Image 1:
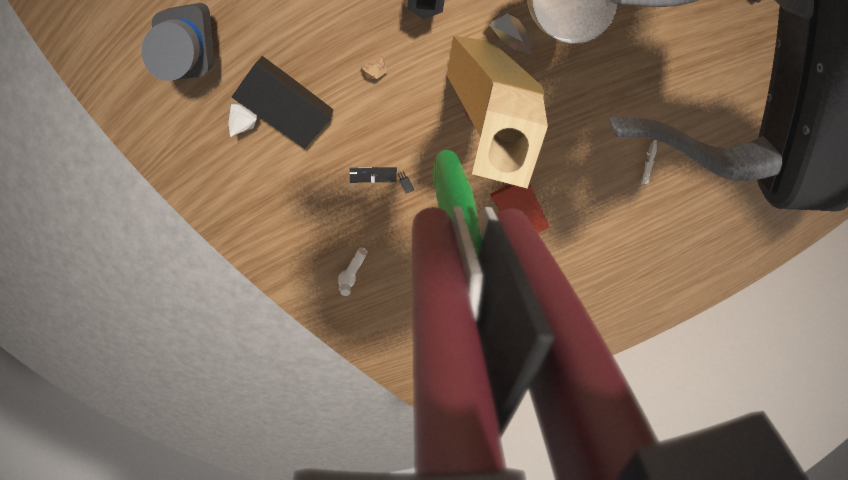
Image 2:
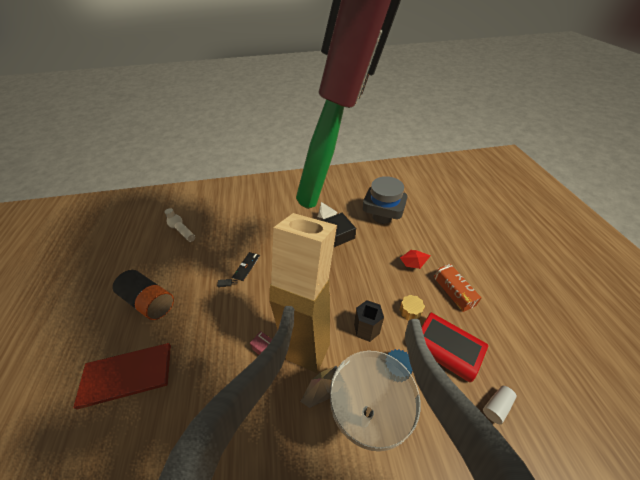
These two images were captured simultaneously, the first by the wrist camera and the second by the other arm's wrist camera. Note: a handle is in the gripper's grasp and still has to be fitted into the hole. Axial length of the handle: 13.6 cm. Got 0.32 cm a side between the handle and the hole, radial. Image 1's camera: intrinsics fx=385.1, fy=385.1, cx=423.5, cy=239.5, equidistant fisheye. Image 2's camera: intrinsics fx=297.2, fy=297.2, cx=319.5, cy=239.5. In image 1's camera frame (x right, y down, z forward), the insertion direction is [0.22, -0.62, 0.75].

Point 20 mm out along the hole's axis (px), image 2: [308, 197]

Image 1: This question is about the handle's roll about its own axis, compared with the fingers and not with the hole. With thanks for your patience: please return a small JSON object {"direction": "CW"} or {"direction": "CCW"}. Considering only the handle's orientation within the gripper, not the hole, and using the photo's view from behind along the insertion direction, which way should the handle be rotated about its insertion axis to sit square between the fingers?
{"direction": "CCW"}

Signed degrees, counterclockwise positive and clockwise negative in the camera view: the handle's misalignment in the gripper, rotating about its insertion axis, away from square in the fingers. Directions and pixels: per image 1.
-9°
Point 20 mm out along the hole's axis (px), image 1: [506, 172]
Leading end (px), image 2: [305, 204]
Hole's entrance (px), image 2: [306, 226]
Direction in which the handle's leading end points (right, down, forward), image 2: [-0.26, 0.66, 0.70]
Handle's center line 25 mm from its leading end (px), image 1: [449, 181]
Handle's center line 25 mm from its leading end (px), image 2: [313, 177]

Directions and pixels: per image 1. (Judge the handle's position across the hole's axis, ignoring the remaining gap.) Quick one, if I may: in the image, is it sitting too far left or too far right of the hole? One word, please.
left
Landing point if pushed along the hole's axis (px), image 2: [304, 208]

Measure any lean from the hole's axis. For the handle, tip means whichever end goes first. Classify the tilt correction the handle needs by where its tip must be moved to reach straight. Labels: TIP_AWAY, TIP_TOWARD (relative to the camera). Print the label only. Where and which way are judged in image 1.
TIP_TOWARD

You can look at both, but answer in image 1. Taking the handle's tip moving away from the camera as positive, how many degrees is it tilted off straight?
15°
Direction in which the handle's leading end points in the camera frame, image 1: [-0.03, -0.45, 0.89]
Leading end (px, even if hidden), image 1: [444, 164]
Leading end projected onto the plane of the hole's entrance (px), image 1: [445, 162]

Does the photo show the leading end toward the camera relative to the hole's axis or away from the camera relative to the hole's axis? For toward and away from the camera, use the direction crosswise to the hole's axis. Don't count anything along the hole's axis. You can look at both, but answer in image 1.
Away

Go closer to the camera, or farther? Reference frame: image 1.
Closer.
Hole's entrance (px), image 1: [508, 150]

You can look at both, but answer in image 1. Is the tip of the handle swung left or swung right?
It's swung left.

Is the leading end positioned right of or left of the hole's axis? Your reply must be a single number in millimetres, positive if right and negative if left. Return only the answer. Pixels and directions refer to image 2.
-2.1
